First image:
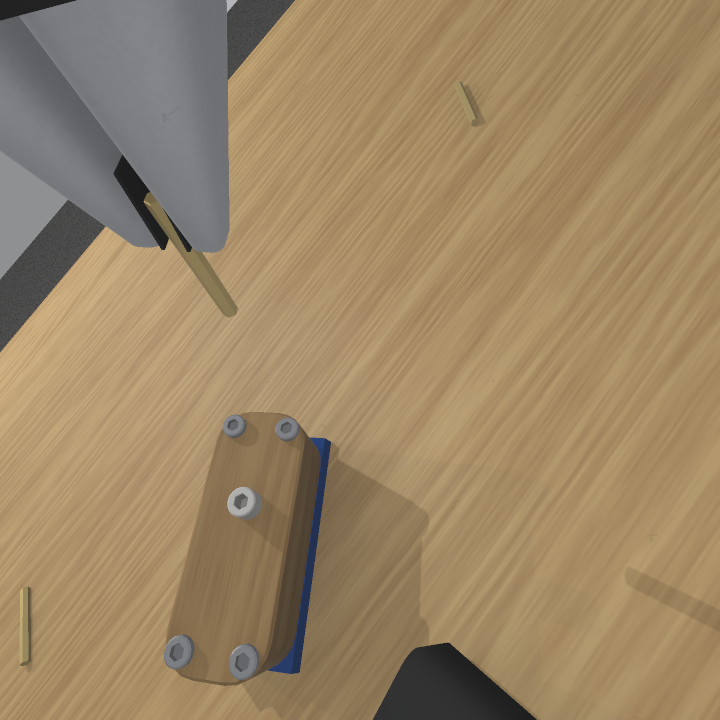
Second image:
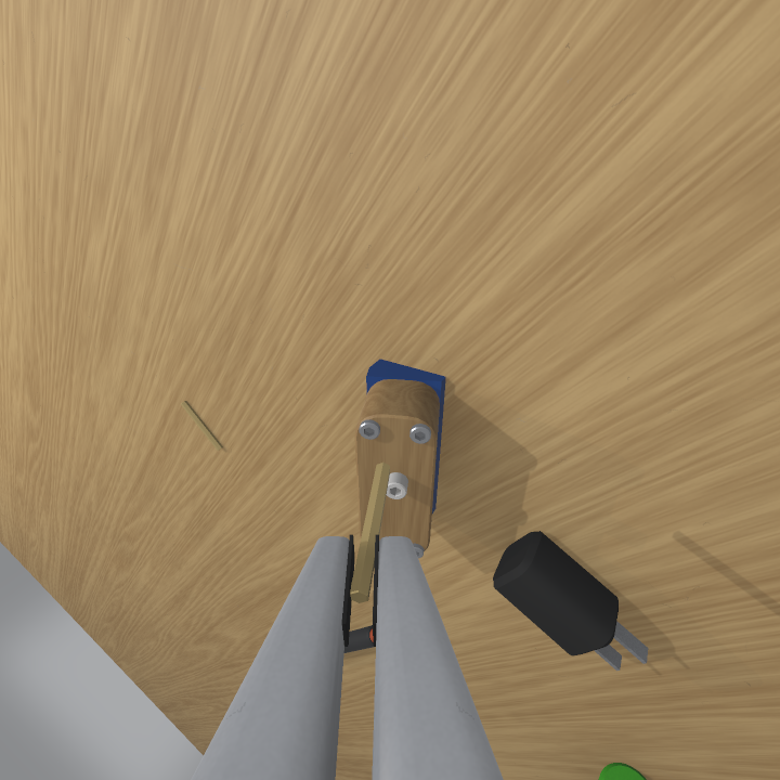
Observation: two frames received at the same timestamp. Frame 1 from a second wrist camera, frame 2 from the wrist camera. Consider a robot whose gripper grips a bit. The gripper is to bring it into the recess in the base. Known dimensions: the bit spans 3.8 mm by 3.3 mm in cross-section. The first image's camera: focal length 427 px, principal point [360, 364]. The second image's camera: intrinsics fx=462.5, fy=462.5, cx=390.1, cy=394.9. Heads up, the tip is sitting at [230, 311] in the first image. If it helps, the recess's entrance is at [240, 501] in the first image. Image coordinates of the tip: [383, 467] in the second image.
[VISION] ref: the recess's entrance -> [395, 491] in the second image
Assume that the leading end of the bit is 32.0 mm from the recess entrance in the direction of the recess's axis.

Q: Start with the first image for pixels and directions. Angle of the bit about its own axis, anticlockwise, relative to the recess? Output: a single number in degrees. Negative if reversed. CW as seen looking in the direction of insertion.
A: 0
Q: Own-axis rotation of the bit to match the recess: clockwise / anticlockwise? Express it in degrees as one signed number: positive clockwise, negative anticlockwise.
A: 0
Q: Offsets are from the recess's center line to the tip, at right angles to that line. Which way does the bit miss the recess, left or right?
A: right
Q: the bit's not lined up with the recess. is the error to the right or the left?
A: to the right
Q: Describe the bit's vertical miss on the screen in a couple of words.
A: Too far up
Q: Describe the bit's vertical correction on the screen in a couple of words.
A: Move it down
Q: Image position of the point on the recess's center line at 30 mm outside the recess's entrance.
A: [185, 475]
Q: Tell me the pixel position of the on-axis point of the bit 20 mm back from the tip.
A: [192, 255]
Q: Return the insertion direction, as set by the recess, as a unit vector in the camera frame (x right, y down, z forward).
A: [0.13, 0.46, 0.88]
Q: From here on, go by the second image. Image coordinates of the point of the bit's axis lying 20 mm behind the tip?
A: [371, 533]
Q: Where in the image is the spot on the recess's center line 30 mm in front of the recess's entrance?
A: [382, 565]
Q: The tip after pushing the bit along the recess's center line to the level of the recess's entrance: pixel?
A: [399, 396]
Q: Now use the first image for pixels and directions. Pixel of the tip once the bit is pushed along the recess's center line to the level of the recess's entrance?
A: [272, 370]
